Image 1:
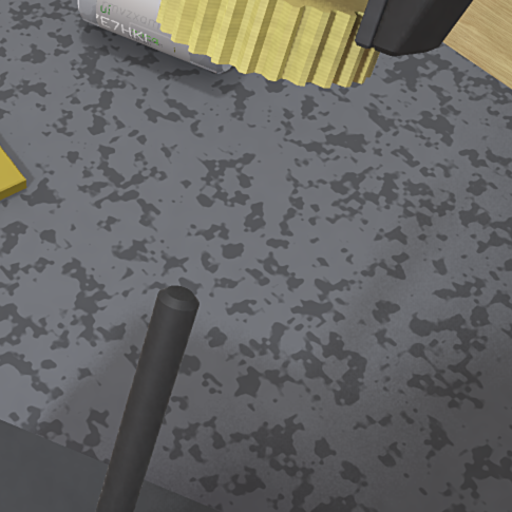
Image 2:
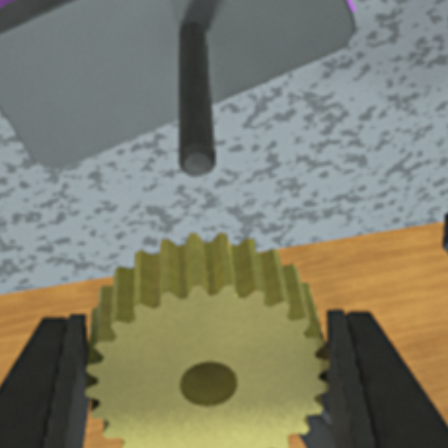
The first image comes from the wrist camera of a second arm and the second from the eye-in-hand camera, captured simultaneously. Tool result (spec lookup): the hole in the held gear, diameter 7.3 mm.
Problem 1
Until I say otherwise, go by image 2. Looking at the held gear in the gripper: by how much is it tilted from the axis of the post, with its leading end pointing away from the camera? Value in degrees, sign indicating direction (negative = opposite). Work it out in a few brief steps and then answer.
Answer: If it were straight, the held gear would be seen about 42° from end-on
It's seen about 44° from end-on
Its rear end leans 44 - 42 = 2° further from the camera, so its leading end points nearer to the camera
Final answer: -2
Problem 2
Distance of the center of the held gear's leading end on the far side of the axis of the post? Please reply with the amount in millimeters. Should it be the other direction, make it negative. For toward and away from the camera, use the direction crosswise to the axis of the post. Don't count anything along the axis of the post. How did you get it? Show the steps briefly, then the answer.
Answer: Image 2: leading end at [204, 326], post at [197, 164]
Image 1: leading end at [263, 42], post at [180, 293]
Let g be the gap along the axis, d the offset away from image 2's camera, and s the offset to the right in image 2
s ≈ 0.1 mm
In image 2 it looks 20.9 mm out along the axis: 0.55 g + 0.84 d = 20.9
In image 1 it looks 36.7 mm out along the axis: 0.88 g - 0.41 d - 0.25 s = 36.7
Solving: g = 40.9 mm, d = -1.9 mm
Final answer: -1.9
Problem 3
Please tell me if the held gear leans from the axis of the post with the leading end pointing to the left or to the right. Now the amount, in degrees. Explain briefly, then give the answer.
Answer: Leading end at [204, 326]
10 mm back along its center line: [209, 388]
If it were straight, that would be at [206, 386]
The difference has a component of 2.6 px to the right
At about 8.12 px/mm, that's 2.6 / 8.12 = 0.3 mm
Its rear end leans asin(0.3 / 10) = 2° that way, so its leading end points to the left
Final answer: 2° left
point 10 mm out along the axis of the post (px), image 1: [196, 239]
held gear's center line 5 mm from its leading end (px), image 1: [274, 7]
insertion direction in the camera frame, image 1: [-0.18, 0.83, 0.52]
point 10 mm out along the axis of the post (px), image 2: [198, 197]
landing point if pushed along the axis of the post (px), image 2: [197, 155]
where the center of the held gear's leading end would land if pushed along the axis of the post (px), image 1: [187, 290]
